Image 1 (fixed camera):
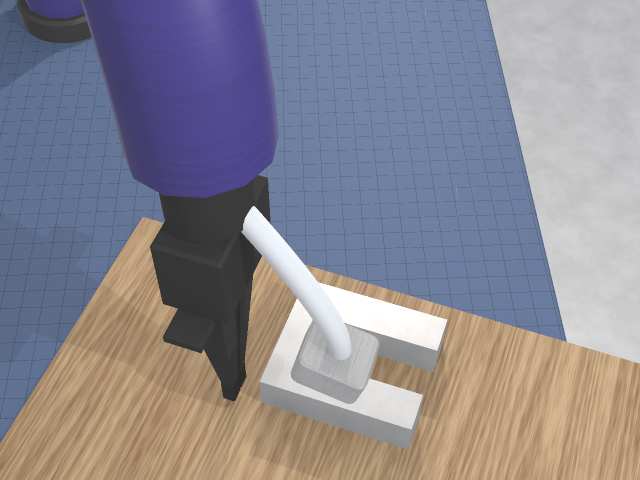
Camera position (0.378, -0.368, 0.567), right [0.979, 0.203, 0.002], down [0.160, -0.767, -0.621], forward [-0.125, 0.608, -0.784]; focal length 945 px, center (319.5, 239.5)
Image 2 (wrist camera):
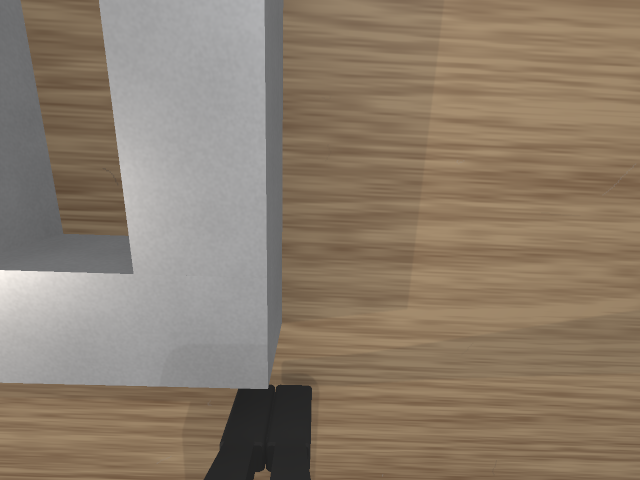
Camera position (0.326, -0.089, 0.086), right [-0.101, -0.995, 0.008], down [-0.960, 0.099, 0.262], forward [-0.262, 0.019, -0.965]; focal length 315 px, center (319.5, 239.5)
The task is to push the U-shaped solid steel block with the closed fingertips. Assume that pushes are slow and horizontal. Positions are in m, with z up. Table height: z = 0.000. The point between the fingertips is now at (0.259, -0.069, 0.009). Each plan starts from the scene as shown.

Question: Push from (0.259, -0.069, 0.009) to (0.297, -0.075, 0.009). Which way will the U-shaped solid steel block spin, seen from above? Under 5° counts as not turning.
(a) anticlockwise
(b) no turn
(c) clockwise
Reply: a

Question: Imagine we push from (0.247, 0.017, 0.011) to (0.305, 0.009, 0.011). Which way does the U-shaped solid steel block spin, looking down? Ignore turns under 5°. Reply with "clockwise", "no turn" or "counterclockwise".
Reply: clockwise

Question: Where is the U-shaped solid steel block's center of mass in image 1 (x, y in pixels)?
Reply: (347, 358)

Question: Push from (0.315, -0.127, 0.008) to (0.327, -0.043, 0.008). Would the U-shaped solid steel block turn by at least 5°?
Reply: No

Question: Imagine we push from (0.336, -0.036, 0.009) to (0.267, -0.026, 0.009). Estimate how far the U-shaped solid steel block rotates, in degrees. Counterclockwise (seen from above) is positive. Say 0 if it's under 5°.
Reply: 0

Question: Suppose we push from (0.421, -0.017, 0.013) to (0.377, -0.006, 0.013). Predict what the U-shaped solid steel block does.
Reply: It slides, and turns counterclockwise by about 5° (seen from above).
